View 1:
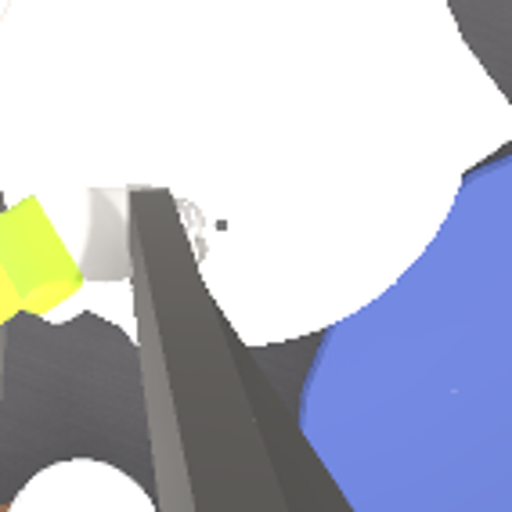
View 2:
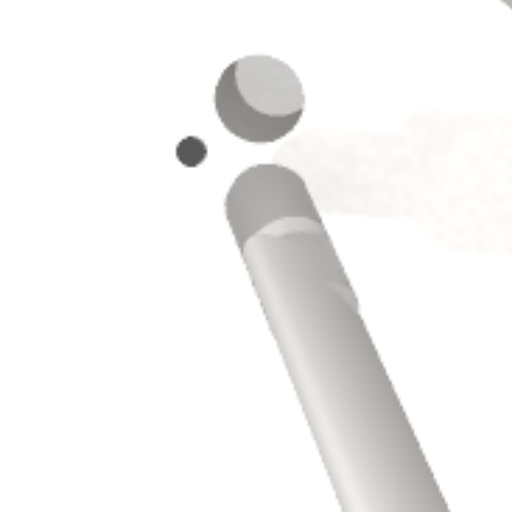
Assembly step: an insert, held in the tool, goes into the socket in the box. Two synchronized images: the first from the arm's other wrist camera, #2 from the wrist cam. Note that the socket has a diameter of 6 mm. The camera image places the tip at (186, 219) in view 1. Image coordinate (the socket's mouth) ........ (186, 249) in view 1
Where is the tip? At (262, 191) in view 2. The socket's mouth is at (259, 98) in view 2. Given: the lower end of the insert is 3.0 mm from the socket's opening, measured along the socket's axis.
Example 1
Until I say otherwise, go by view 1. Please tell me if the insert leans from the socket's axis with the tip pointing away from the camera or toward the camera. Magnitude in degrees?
Away, 26.8°
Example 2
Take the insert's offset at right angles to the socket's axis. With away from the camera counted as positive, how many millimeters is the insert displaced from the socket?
-5.6 mm
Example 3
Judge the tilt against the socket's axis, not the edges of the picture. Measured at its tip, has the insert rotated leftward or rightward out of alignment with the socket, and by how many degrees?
Rightward, 12.2°
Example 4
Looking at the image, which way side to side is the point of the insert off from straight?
Right
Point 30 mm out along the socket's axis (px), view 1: (223, 386)
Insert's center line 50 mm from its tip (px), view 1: (70, 246)
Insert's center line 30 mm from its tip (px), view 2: (391, 496)
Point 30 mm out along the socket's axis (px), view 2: (192, 190)
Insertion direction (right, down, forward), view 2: [0.02, -0.13, 0.99]
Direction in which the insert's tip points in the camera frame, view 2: [-0.30, -0.48, 0.82]
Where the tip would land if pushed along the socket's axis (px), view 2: (267, 182)
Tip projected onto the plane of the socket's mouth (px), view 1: (183, 209)
